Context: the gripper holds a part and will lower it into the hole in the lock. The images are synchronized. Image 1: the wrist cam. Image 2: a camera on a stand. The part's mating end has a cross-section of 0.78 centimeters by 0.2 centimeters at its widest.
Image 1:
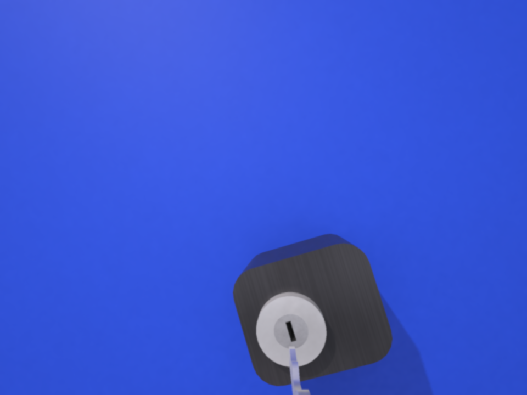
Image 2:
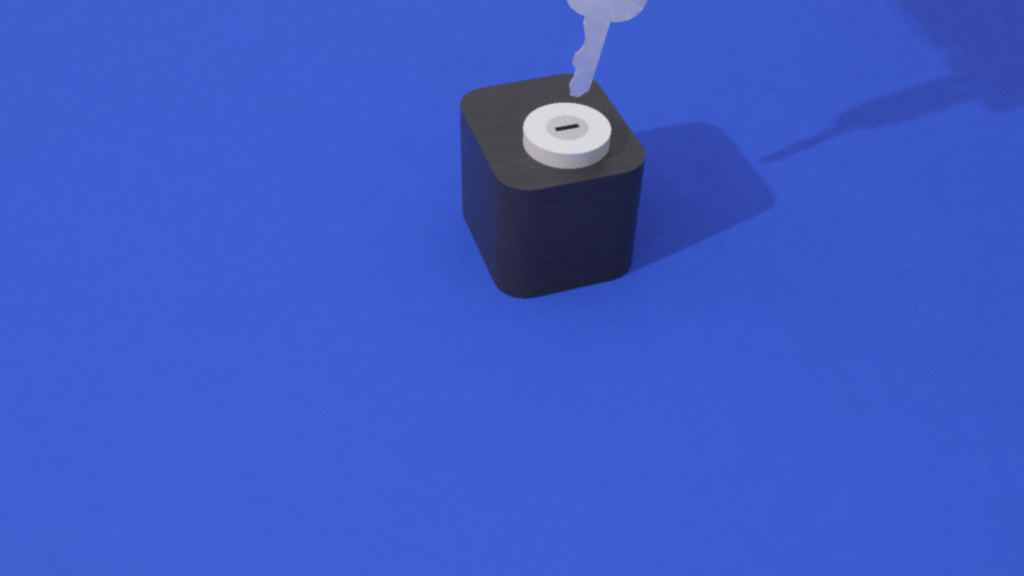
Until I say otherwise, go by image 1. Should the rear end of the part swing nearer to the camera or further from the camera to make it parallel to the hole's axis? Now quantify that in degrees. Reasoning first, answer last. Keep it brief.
If it were straight, the part would be seen about 24° from end-on
It's seen about 37° from end-on
Its rear end leans 37 - 24 = 13° further from the camera, so its tip points nearer to the camera
So: Nearer, 13 deg
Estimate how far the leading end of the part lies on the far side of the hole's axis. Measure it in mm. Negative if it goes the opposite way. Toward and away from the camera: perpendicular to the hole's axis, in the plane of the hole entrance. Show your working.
Image 1: tip at [291, 349], hole at [290, 331]
Image 2: tip at [574, 94], hole at [567, 127]
Let g be the gap along the axis, d the offset away from image 1's camera, and s the offset to the right in image 1
s ≈ 0.4 mm
In image 1 it looks 5.9 mm out along the axis: 0.37 g + 0.93 d = 5.9
In image 2 it looks 10.2 mm out along the axis: 0.82 g + 0.05 d + 0.57 s = 10.2
Solving: g = 12.1 mm, d = 1.5 mm
So: +1.5
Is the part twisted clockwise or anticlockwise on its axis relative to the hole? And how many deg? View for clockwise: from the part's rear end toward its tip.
Clockwise, 17 deg
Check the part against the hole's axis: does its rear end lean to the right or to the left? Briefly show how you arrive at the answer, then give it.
Tip at [291, 349]
10 mm back along its center line: [294, 369]
If it were straight, that would be at [291, 363]
The difference has a component of 2.9 px to the right
At about 3.05 px/mm, that's 2.9 / 3.05 = 1.0 mm
Its rear end leans asin(1.0 / 10) = 6° that way, so its tip points to the left
So: Right
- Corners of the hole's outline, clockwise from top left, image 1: [285, 322], [290, 320], [296, 340], [291, 342]
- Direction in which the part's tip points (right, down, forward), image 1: [0.00, -0.19, 0.98]
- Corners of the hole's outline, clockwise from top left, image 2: [554, 127], [577, 123], [580, 127], [556, 131]
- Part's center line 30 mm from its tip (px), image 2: [601, 5]
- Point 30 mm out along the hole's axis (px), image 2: [572, 45]
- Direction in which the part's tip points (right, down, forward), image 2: [-0.23, 0.77, 0.60]
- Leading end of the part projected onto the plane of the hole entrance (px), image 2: [572, 126]
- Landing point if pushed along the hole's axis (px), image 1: [291, 335]
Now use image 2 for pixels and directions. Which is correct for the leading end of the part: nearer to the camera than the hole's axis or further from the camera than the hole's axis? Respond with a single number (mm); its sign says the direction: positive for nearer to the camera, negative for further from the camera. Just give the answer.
-0.5
